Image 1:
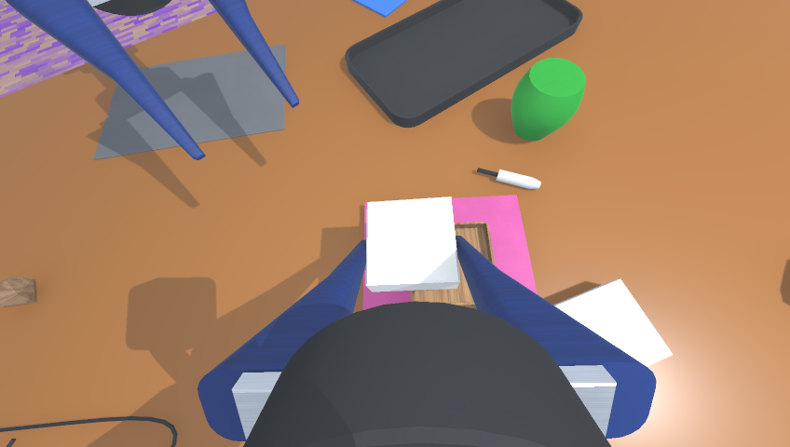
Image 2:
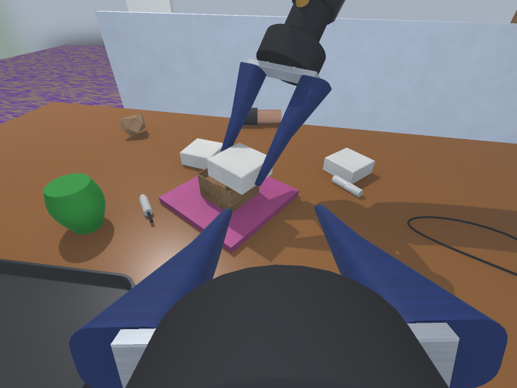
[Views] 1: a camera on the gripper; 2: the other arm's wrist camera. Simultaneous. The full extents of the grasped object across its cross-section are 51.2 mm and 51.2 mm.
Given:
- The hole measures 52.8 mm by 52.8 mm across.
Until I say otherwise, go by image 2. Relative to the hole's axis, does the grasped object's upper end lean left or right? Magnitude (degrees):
right, 1°
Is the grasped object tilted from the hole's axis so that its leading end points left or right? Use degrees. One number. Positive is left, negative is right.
1
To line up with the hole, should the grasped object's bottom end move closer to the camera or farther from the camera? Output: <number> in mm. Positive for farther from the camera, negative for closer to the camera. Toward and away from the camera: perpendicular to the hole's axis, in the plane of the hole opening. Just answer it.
22.5
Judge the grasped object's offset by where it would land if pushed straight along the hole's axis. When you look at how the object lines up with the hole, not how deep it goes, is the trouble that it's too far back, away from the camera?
No
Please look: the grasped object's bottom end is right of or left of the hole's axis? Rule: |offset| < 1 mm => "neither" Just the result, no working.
right
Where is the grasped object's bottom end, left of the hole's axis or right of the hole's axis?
right
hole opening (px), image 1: (451,261)
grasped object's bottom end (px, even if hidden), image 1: (412,250)
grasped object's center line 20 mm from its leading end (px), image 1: (410,240)
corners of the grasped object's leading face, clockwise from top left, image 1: (374,217), (447,213), (454,287), (373,290)
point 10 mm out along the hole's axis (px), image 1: (453,257)
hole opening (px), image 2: (228,172)
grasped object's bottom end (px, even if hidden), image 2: (240,175)
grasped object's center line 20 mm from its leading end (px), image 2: (240,160)
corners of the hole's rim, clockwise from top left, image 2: (197,173), (228,156), (259,171), (228,191)
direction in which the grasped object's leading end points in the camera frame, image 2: [-0.04, 0.77, 0.63]
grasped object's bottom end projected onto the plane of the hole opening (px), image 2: (240,182)
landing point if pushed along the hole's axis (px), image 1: (412,254)
